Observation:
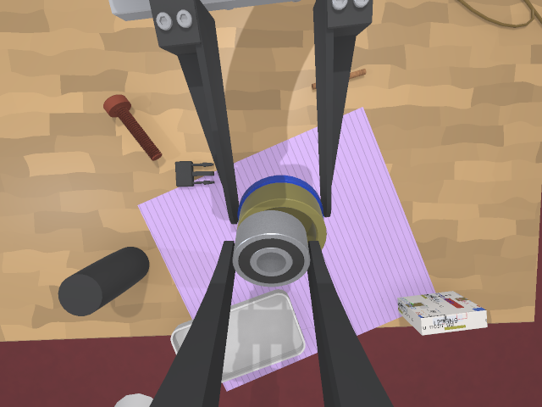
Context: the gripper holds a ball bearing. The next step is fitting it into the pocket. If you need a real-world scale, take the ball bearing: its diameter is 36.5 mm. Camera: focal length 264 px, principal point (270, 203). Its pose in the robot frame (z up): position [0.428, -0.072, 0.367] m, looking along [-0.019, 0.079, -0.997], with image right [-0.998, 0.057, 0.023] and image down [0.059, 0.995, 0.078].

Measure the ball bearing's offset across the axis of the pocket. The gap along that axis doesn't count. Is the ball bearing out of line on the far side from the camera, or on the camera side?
On the camera side, 1 mm.

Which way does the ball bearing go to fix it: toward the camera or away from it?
Away from the camera, 1 mm.
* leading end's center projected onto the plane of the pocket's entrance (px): (271, 236)
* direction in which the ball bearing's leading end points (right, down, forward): [0.00, -0.58, 0.81]

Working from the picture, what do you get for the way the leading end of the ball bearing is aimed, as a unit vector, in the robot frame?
[-0.05, -0.51, -0.86]

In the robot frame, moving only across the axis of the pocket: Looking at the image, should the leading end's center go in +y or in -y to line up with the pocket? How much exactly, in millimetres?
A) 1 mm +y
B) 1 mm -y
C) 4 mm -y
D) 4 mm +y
A
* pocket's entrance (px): (281, 238)
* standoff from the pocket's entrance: 2 mm
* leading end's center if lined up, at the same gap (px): (281, 239)

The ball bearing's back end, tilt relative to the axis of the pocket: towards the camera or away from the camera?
away

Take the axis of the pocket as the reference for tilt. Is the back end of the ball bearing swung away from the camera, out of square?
Yes
